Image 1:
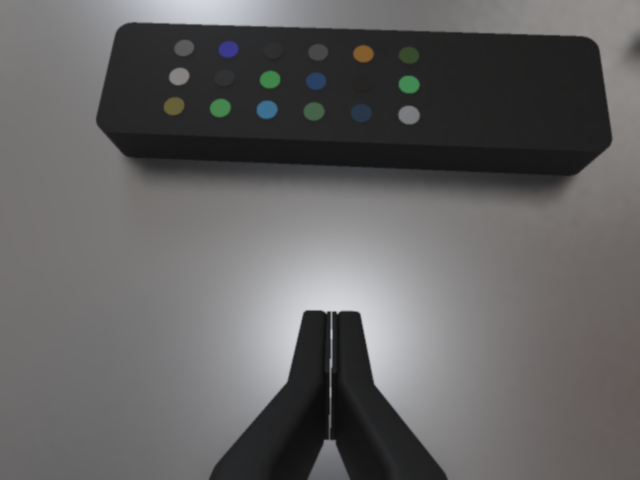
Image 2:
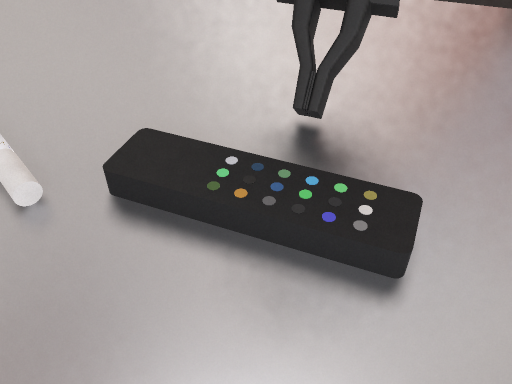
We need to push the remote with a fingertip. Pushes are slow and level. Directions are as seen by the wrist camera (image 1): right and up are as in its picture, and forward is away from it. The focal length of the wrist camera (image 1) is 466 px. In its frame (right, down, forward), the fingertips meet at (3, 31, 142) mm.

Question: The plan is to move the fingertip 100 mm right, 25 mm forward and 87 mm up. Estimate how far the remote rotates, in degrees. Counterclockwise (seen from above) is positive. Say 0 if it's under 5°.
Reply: 18
